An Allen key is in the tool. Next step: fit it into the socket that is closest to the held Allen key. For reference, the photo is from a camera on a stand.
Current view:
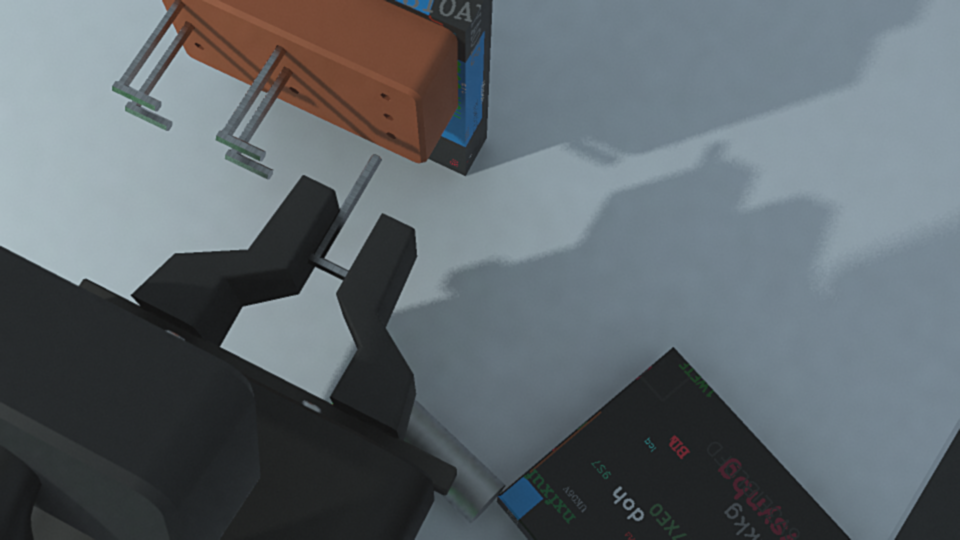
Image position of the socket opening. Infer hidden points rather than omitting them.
[388, 117]

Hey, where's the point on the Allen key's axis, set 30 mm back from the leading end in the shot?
[318, 256]

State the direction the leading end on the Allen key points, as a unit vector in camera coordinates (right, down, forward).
[0.45, -0.84, 0.30]

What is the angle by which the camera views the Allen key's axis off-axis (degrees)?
70.0°

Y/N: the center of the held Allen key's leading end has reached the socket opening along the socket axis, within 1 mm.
no

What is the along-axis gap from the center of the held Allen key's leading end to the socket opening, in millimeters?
11.5 mm

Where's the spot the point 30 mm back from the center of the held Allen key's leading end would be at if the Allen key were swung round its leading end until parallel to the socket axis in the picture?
[318, 256]

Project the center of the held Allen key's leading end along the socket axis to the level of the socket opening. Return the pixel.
[398, 120]

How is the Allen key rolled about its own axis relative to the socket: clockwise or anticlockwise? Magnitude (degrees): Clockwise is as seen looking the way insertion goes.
Hard to tell from this view: somewhere between 15.0° clockwise and 24.0° anticlockwise. I'd look again from closer, or from another side.

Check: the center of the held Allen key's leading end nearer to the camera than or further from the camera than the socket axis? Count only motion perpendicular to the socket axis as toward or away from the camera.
nearer

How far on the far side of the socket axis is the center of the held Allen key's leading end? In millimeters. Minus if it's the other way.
-1.5
